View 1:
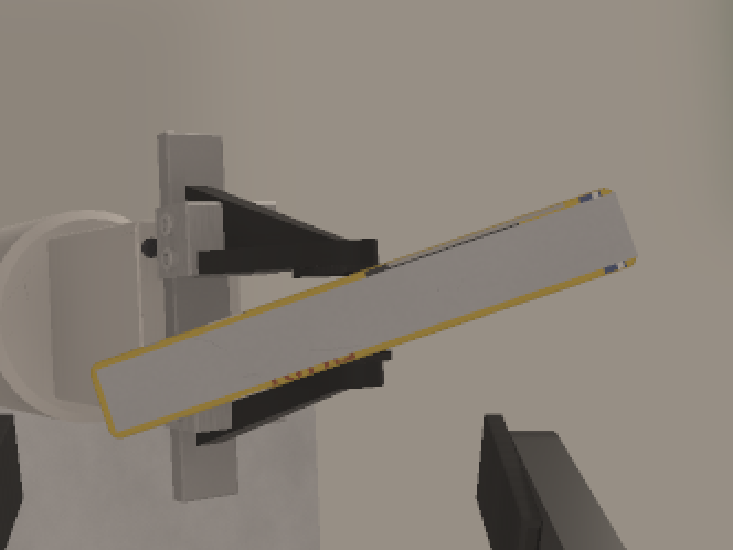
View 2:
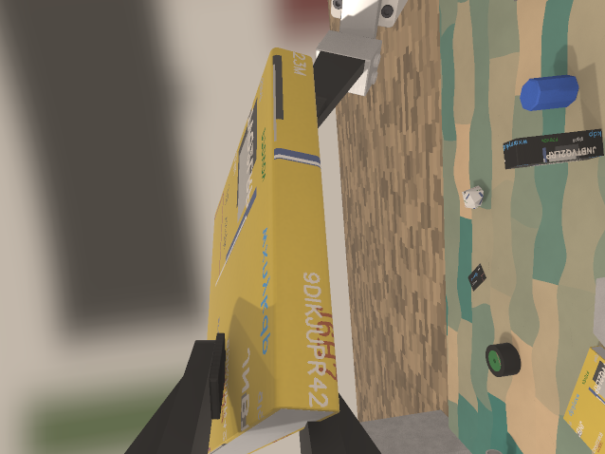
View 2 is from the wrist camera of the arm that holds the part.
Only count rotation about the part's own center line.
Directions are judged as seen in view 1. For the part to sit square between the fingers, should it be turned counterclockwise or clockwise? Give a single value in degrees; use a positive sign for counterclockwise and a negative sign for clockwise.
-16
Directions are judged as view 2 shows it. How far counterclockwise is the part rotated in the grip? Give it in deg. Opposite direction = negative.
-16
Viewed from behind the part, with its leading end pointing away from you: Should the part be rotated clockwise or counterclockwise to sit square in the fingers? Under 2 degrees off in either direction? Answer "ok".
Counterclockwise
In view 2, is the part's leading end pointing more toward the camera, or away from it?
Away
